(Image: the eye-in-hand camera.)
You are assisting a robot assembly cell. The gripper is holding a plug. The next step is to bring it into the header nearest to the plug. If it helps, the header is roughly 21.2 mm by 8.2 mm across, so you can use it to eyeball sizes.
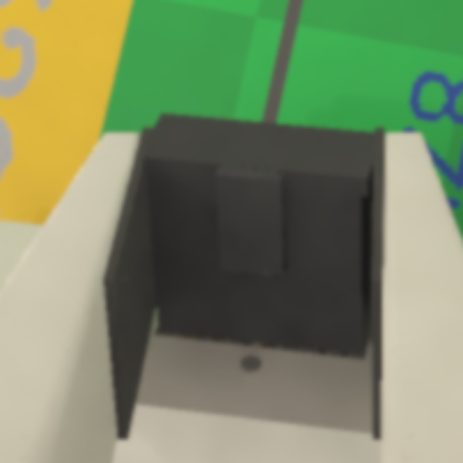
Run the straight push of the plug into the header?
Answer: Yes. It's lined up and straight, so guide it straight in.
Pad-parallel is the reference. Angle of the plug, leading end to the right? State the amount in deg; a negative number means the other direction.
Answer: 0
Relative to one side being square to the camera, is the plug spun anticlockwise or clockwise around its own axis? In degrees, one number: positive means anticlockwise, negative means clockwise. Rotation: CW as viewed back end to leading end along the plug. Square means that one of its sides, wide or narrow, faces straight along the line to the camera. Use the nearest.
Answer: -15
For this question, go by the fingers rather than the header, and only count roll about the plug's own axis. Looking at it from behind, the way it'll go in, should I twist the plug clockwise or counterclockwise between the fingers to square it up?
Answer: counterclockwise
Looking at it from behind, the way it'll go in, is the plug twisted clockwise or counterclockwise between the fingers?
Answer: clockwise
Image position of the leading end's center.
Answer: [268, 321]
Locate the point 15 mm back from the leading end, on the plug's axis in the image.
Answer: [263, 194]
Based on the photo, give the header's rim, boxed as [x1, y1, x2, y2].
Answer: [153, 284, 379, 359]
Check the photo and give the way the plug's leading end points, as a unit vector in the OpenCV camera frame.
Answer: [0.00, 0.91, 0.42]
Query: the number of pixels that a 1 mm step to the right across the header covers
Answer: 10.0
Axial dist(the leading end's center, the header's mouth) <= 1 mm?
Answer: Yes
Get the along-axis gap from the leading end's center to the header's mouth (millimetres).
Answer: 0.2 mm
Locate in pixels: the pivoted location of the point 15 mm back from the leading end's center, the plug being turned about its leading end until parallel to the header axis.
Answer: [264, 194]
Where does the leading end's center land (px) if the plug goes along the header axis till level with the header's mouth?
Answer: [268, 322]
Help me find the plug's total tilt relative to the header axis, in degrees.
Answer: 0°
